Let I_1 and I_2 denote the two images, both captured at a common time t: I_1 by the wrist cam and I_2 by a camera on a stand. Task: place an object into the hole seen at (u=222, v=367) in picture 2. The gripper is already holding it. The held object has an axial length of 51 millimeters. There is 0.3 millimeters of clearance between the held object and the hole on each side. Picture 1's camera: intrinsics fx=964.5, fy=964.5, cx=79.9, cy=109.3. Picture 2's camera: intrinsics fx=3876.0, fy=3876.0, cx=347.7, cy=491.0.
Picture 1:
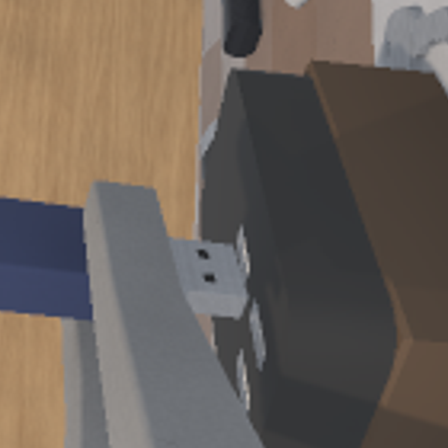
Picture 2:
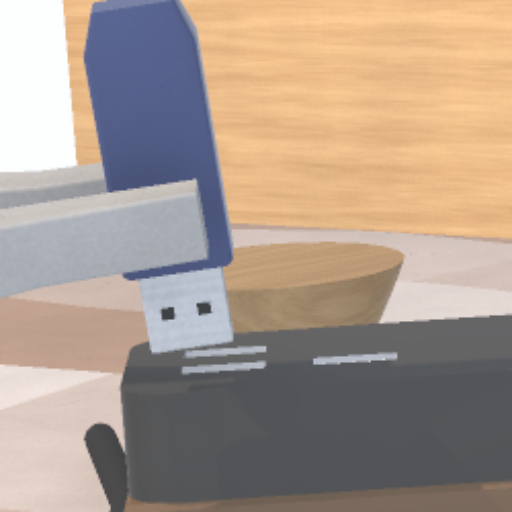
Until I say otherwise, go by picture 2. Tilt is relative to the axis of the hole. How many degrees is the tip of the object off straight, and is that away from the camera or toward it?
6°, away from the camera

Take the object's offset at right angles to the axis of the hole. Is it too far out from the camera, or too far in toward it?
Too far in toward the camera, 14 mm.

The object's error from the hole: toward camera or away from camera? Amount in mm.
Toward camera, 14 mm.

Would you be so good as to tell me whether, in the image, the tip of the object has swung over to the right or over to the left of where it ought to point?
It has swung 5° over to the right.

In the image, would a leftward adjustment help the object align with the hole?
No

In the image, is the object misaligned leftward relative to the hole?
Yes

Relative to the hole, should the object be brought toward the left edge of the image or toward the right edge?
It should be brought toward the right edge.
